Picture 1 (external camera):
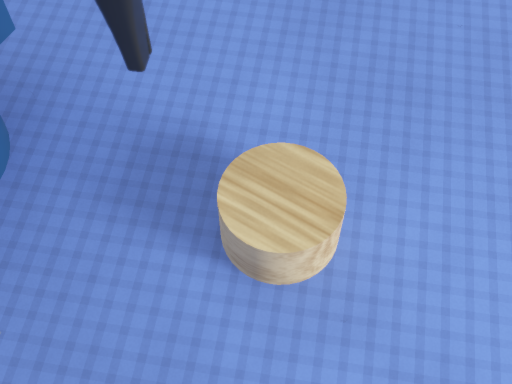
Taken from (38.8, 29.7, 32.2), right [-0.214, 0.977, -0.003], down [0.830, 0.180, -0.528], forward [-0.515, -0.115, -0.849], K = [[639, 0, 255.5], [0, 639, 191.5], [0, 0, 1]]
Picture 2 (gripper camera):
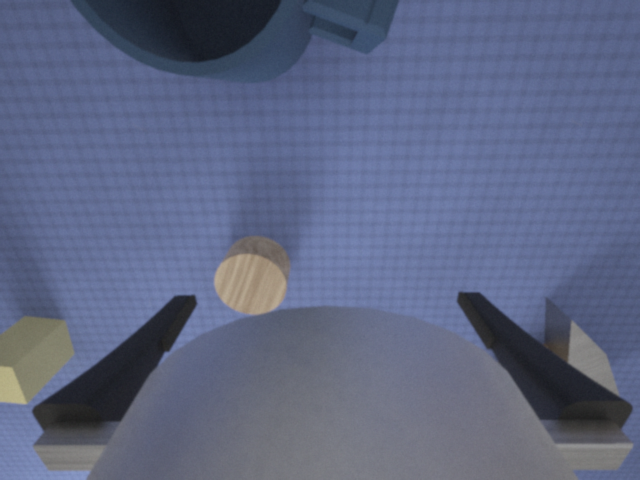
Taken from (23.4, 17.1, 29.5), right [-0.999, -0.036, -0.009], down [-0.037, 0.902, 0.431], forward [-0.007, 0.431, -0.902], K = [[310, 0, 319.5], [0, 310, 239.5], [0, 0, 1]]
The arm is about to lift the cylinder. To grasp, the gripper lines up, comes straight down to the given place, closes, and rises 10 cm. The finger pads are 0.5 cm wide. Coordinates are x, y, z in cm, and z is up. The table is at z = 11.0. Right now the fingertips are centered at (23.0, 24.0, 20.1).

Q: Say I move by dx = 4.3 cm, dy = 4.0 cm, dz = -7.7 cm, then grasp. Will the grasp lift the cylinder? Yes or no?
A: Yes
